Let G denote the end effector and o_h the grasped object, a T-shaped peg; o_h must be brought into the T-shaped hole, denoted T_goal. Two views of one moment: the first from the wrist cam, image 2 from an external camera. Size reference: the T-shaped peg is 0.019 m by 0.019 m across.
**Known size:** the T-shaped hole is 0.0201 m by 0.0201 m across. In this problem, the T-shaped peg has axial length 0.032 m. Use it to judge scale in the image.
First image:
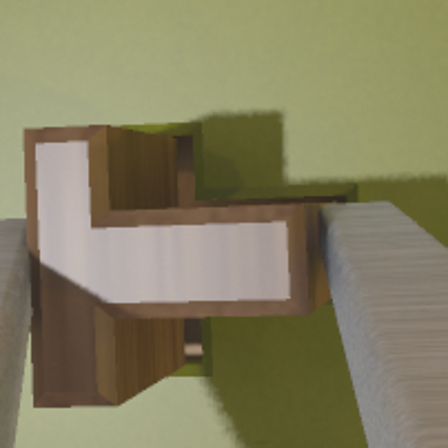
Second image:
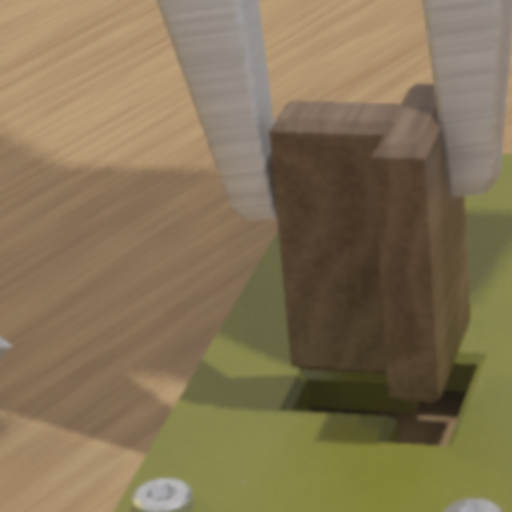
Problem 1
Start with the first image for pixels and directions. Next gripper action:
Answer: It's lined up and straight, so slide it straight in.
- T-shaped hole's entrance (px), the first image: (231, 247)
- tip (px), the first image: (225, 249)
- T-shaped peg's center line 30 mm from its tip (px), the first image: (167, 262)
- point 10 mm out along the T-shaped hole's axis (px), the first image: (216, 251)
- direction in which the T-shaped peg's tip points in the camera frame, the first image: [0.25, 0.07, 0.97]
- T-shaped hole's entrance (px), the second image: (379, 393)
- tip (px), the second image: (377, 362)
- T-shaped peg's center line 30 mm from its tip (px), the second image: (359, 129)
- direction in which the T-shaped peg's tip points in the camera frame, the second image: [0.07, 0.87, 0.49]
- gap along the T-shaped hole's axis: 0.4 cm
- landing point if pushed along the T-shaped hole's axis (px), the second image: (379, 393)
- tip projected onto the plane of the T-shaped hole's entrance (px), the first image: (231, 247)
